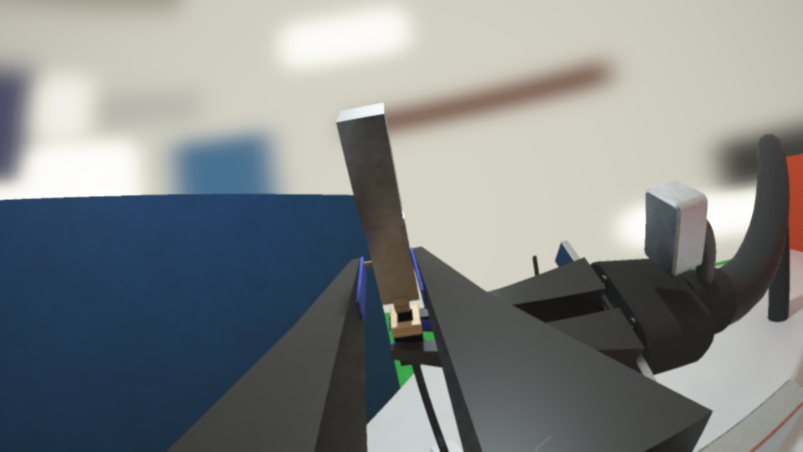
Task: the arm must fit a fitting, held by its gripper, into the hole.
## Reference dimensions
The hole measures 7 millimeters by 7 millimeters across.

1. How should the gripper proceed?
It's lined up and straight, so push it straight in.
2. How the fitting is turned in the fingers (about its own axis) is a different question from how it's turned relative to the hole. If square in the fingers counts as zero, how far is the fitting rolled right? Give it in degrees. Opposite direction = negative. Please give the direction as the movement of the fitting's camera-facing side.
-3.4
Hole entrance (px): [404, 315]
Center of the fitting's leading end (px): [402, 307]
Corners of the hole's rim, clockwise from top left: [396, 311], [411, 309], [413, 320], [397, 322]
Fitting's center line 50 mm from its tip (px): [381, 208]
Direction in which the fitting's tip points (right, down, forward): [0.15, 0.83, 0.54]
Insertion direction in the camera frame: [0.15, 0.83, 0.54]
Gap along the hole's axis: 6 mm
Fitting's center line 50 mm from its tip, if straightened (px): [381, 208]
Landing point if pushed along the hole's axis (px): [404, 315]
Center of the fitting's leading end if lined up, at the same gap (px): [402, 306]
